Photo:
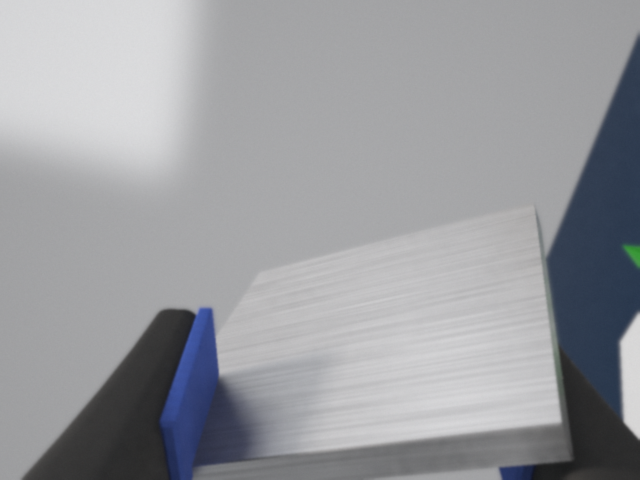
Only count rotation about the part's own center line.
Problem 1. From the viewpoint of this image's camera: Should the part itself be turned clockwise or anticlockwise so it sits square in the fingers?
Clockwise
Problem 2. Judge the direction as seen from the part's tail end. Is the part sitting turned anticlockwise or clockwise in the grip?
Anticlockwise
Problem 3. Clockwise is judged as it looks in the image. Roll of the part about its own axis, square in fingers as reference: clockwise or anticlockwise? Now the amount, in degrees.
23.3 deg anticlockwise
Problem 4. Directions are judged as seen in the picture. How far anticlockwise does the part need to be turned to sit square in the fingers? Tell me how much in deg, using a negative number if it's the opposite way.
-23.3
